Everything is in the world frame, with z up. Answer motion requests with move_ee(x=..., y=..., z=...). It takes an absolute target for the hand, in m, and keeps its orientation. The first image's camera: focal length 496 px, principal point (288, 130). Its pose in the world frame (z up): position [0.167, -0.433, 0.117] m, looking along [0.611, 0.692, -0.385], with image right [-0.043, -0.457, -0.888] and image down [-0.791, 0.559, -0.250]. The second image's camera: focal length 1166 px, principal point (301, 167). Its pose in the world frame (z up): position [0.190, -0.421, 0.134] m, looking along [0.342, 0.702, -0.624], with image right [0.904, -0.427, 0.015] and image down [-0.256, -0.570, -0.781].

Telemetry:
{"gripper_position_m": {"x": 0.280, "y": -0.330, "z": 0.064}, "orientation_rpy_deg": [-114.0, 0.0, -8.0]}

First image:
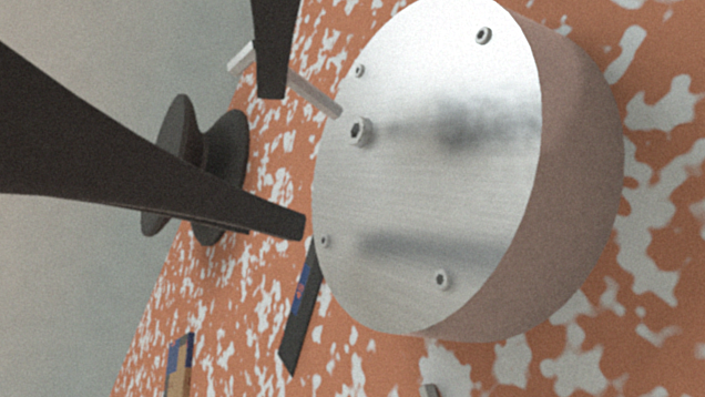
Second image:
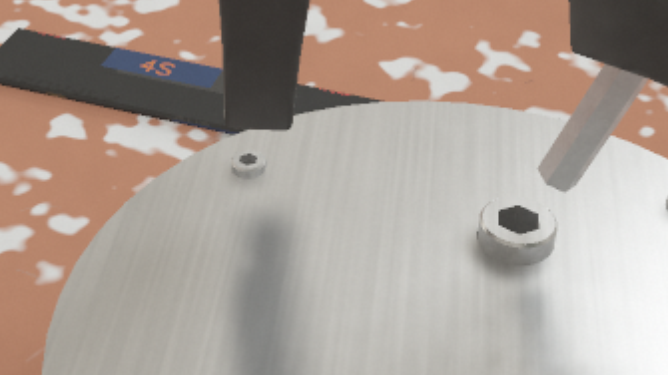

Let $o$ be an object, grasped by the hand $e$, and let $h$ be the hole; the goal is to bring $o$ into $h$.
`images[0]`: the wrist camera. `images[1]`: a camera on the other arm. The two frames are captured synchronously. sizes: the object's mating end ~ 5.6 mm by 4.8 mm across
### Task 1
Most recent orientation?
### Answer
[-114.0, 0.0, -8.0]
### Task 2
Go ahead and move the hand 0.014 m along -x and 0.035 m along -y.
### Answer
move_ee(x=0.266, y=-0.365, z=0.064)
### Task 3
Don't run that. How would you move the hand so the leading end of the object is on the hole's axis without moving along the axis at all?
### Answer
move_ee(x=0.277, y=-0.328, z=0.064)
